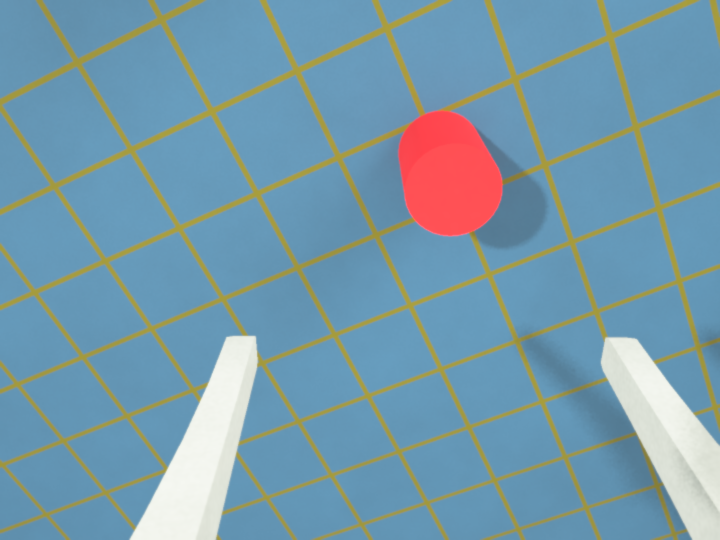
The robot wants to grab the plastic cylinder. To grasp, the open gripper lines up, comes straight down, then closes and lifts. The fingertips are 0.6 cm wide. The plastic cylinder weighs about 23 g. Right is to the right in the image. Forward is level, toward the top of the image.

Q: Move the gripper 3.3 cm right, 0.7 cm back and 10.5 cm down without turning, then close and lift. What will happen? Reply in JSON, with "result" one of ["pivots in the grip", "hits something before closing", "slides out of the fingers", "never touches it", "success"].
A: {"result": "hits something before closing"}
